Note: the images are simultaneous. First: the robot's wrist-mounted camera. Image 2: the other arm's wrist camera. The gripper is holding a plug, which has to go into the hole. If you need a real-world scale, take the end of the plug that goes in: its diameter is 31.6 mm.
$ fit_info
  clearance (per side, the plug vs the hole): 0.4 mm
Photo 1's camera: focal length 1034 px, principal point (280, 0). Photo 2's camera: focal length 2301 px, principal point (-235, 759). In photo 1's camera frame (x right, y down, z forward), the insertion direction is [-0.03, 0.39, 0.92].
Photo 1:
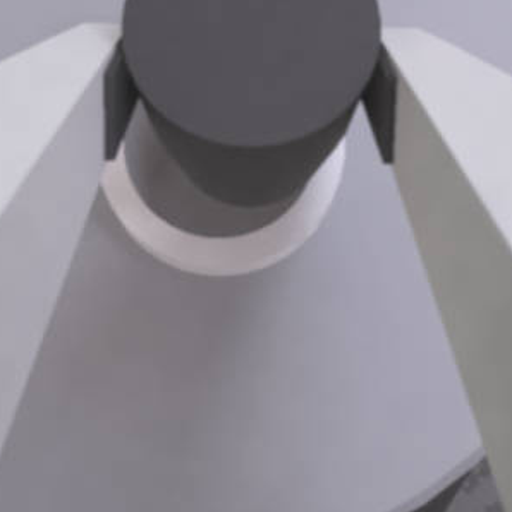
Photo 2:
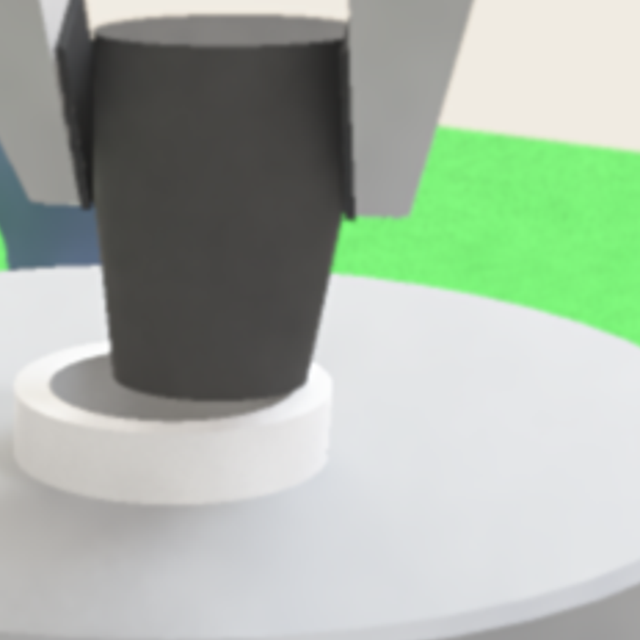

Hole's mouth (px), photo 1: (220, 140)
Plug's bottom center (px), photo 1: (250, 132)
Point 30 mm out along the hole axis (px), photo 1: (215, 83)
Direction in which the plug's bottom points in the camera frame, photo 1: [-0.03, 0.44, 0.90]
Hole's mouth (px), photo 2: (171, 382)
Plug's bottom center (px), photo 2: (209, 376)
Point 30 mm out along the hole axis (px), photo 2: (178, 153)
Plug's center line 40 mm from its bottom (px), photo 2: (226, 61)
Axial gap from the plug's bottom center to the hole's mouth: 0.8 mm
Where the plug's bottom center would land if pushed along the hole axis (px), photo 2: (209, 382)
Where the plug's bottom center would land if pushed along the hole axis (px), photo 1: (250, 133)

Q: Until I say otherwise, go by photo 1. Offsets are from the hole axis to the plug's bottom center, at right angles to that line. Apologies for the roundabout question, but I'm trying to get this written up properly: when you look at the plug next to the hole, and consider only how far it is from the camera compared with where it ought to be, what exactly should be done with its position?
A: Move it closer to the camera

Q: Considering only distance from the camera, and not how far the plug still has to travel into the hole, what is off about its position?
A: It is too far from the camera

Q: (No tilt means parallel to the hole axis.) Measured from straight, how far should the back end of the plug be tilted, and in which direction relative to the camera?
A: 3°, toward the camera

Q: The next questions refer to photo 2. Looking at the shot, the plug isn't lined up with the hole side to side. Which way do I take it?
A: Left

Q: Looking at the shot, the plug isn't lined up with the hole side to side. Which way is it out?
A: Right
